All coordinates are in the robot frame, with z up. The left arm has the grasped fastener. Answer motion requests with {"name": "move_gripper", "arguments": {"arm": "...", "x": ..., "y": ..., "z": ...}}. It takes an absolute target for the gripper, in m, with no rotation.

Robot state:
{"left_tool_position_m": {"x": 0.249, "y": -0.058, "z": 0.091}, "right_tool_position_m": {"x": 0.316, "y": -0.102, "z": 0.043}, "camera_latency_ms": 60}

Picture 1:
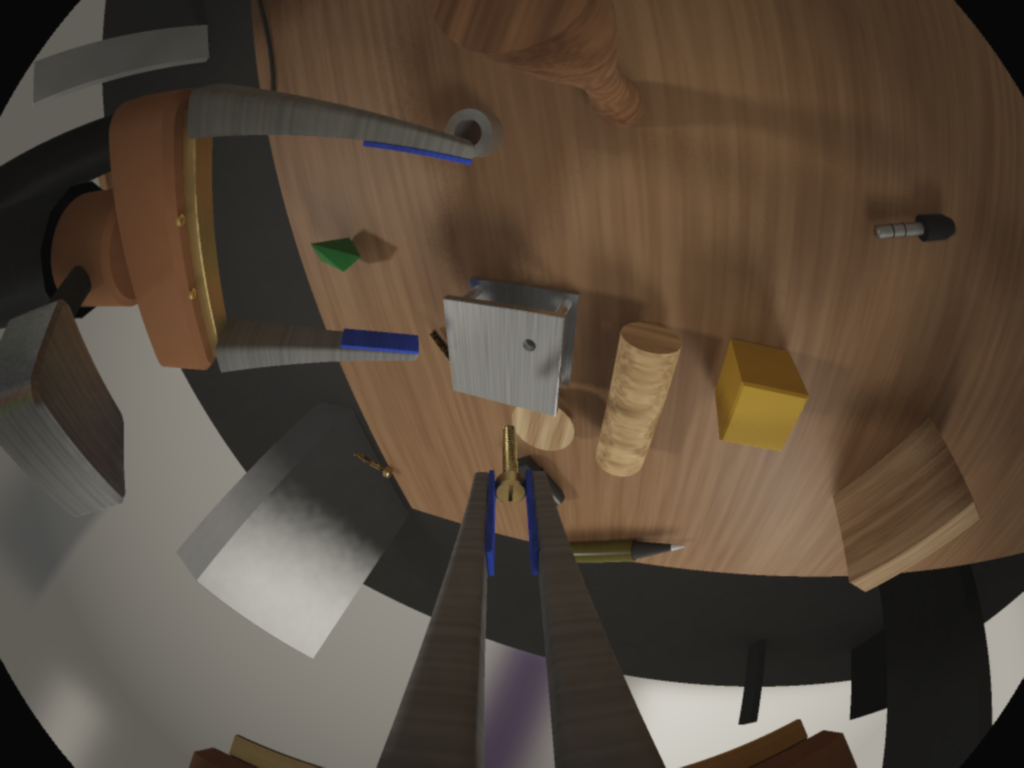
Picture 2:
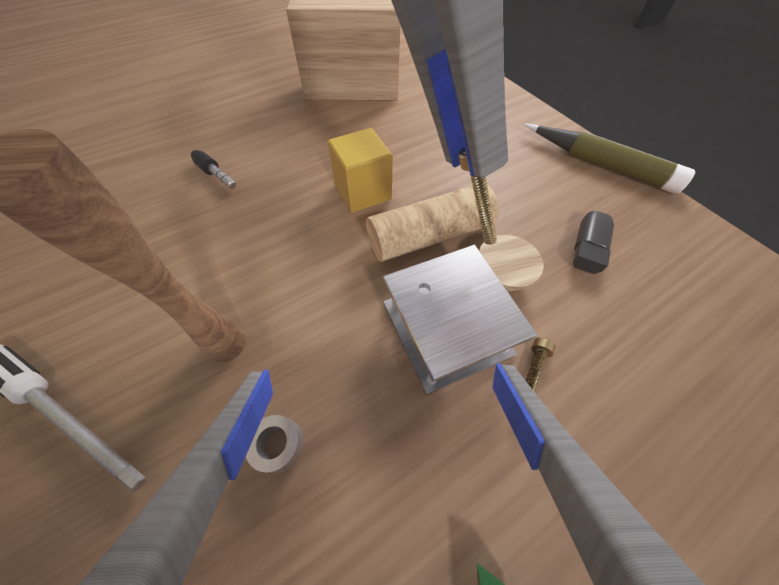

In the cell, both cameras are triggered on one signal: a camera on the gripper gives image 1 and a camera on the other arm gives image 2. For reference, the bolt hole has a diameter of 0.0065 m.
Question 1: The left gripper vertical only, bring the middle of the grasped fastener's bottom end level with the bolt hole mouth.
{"name": "move_gripper", "arguments": {"arm": "left", "x": 0.249, "y": -0.058, "z": 0.068}}
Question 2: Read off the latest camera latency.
60 ms
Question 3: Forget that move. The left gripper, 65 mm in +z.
{"name": "move_gripper", "arguments": {"arm": "left", "x": 0.249, "y": -0.058, "z": 0.156}}
